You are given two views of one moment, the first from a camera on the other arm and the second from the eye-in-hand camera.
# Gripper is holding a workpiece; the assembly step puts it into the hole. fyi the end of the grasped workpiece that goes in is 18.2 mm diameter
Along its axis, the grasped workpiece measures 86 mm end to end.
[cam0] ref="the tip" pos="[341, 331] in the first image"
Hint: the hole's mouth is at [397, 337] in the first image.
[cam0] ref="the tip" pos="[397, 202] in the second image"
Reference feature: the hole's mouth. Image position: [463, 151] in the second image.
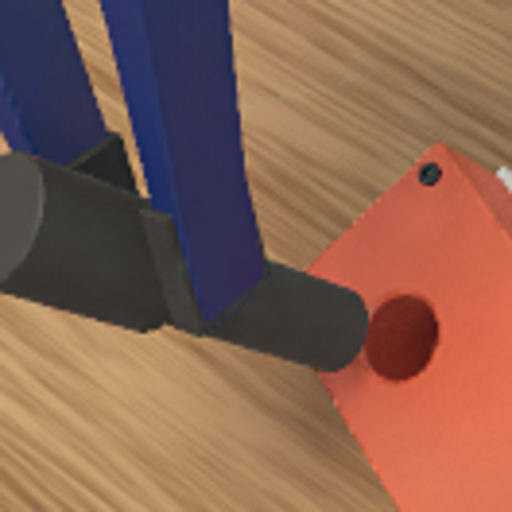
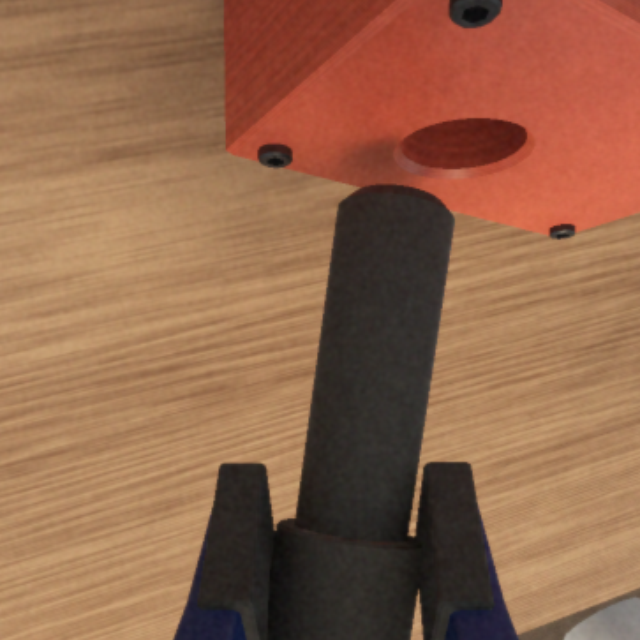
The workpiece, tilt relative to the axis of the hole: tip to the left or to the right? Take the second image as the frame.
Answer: Right
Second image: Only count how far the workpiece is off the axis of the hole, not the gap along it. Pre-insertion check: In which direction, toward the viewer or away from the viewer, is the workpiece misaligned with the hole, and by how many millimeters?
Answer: Away from the viewer, 1 mm
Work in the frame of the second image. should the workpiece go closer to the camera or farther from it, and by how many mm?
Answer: closer to the camera, 1 mm
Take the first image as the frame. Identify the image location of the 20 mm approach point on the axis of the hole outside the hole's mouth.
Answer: [344, 317]
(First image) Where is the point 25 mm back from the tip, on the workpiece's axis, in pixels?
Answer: [257, 303]
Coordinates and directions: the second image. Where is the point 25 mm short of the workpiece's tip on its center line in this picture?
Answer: [374, 365]
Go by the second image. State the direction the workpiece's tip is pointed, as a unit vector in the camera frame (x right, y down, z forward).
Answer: [0.14, -0.99, -0.07]
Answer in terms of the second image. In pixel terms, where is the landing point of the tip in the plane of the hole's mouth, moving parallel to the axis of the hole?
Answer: [397, 160]
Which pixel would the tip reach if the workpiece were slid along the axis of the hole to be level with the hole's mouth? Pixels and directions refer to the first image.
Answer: [358, 337]
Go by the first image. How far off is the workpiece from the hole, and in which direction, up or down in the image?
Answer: 3 mm down
